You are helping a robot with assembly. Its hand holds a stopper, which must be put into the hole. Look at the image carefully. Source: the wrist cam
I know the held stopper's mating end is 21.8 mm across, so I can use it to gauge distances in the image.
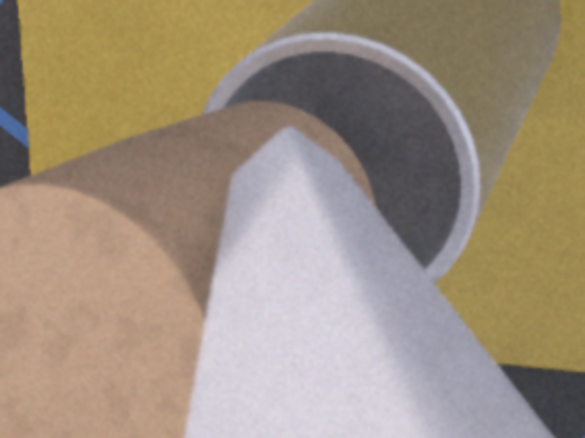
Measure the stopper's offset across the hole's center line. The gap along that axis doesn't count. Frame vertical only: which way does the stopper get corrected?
Toward the top
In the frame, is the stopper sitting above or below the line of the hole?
Below
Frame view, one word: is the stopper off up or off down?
down
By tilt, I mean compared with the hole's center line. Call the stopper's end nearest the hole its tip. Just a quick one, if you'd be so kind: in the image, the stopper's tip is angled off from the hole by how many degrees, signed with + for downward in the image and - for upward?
+3°
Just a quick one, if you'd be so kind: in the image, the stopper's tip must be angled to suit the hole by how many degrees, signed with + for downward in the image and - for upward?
-3°
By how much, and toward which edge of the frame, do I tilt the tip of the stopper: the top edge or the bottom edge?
3° toward the top edge
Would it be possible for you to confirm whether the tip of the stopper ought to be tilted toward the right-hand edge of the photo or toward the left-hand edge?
It ought to be tilted toward the left-hand edge.
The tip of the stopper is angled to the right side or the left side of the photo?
It is angled to the right side.
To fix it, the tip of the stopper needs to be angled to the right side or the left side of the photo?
It needs to be angled to the left side.
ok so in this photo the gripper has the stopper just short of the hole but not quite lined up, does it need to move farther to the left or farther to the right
farther to the right
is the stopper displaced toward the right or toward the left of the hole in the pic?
toward the left
